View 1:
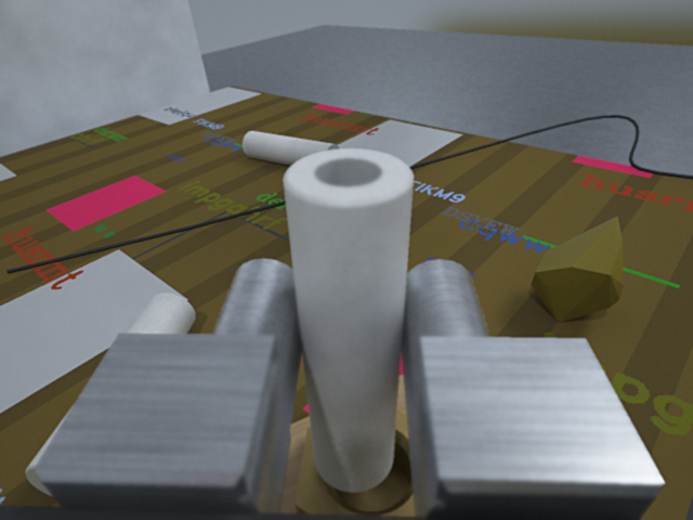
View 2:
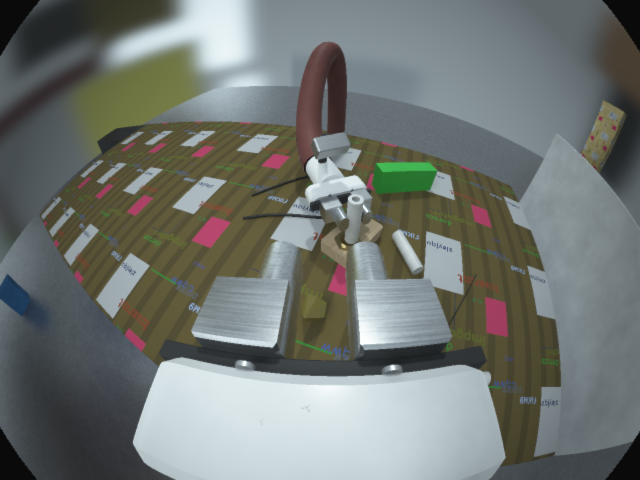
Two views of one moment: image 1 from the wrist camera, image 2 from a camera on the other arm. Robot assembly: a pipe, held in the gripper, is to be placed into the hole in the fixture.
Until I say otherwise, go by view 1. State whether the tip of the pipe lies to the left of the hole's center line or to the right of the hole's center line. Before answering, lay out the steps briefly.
Bottom at (353, 452), hole at (370, 465)
Gap along the axis ≈ 2.3 mm
Pushed straight in, it lands at (354, 457)
Its miss has a component of 15.9 px to the left
Scale that way ≈ 4.03 px/mm
Offset = 15.9 / 4.03 = 3.9 mm
So: left
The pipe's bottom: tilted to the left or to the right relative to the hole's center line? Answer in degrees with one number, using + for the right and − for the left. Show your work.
Bottom at (353, 452)
50 mm back along its center line: (350, 297)
If it were straight, that would be at (336, 297)
The difference has a component of 14.6 px to the right
At about 5.46 px/mm, that's 14.6 / 5.46 = 2.7 mm
Its top leans asin(2.7 / 50) = 3° that way, so its bottom points to the left
So: -3
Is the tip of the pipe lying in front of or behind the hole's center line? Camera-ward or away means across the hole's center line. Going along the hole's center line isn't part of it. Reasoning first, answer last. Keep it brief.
View 1: bottom at (353, 452), hole at (370, 465)
View 2: bottom at (351, 238), hole at (348, 239)
Let g be the gap along the axis, d the offset away from view 1's camera, and s the offset to the right in view 1
s ≈ -3.9 mm
In view 1 it looks 3.1 mm out along the axis: 0.5 g + 0.86 d + 0.03 s = 3.1
In view 2 it looks 1.9 mm out along the axis: 0.67 g - 0.59 d - 0.46 s = 1.9
Solving: g = 2.3 mm, d = 2.4 mm
So: behind
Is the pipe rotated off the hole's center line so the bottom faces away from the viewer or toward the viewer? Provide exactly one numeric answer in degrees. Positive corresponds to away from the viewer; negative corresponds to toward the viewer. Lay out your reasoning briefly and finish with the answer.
If it were straight, the pipe would be seen about 32° from end-on
It's seen about 31° from end-on
Its top leans 32 - 31 = 1° toward the viewer, so its bottom points away from the viewer
So: 1
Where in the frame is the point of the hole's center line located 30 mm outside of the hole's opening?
(364, 385)
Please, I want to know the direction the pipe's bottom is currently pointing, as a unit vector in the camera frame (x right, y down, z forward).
[0.02, 0.81, 0.58]
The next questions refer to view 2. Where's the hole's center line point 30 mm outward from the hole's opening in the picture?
(350, 225)
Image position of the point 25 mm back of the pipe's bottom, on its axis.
(352, 226)
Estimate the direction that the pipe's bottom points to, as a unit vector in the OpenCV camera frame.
[0.02, 0.64, 0.77]
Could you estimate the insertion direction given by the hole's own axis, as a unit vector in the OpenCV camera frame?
[-0.03, 0.65, 0.76]
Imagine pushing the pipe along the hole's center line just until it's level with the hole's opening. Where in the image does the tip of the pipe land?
(351, 239)
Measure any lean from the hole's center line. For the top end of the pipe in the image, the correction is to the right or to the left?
right
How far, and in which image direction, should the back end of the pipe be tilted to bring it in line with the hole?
3° to the right
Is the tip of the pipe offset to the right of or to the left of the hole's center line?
right
